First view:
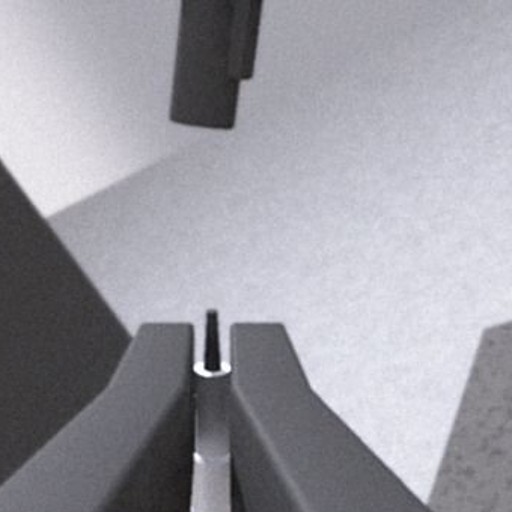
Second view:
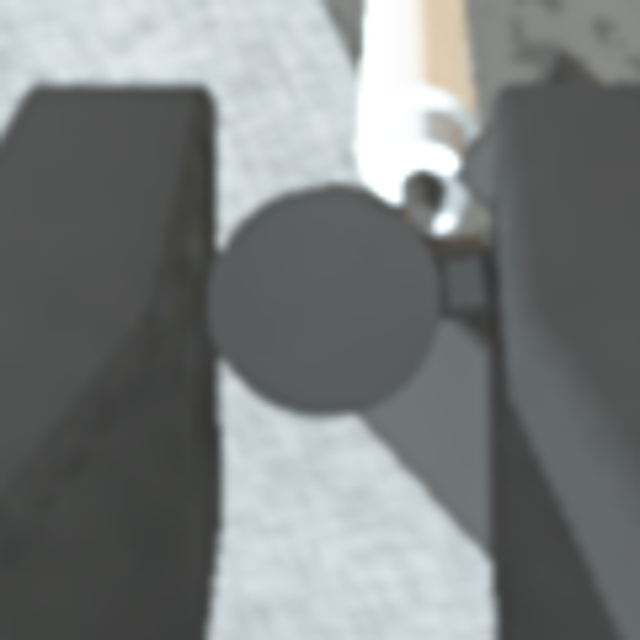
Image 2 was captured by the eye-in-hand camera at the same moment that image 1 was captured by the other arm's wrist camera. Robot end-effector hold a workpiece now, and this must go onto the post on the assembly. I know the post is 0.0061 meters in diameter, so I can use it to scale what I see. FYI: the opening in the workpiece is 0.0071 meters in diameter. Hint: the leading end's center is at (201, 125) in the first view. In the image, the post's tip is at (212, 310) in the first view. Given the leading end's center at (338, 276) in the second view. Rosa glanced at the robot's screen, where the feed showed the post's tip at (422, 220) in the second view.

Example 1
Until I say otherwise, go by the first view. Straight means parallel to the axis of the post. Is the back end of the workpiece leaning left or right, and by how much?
Right, 7°

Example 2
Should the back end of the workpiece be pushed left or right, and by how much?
Left, 7°

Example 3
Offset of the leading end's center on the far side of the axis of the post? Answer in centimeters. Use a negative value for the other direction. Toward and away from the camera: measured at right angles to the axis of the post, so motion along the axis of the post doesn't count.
+0.5

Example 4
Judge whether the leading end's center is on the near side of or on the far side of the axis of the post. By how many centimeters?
Far side, 0.5 cm

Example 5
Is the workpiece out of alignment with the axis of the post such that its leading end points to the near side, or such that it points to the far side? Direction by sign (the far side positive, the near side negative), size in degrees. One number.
-7

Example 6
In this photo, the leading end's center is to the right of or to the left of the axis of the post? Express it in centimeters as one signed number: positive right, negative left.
-0.1

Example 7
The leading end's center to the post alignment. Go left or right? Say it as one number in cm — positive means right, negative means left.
+0.1

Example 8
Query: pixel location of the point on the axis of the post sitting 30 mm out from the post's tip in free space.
(210, 108)

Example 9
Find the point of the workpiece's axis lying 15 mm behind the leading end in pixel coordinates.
(214, 14)

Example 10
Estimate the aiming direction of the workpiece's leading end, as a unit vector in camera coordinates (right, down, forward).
[-0.13, 0.93, 0.34]

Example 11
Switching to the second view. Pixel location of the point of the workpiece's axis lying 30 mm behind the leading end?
(326, 298)

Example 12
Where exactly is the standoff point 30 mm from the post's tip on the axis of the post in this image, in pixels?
(426, 334)

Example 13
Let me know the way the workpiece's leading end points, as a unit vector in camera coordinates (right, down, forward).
[0.01, -0.04, 1.00]

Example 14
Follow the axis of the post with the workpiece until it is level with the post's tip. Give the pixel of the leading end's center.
(346, 182)

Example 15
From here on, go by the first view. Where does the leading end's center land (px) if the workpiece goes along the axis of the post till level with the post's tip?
(203, 299)

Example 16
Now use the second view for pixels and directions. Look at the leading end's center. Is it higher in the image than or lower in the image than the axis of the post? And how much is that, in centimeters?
Higher, 0.2 cm

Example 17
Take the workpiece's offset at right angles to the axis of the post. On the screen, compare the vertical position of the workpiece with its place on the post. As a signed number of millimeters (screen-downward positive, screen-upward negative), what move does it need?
+2 mm
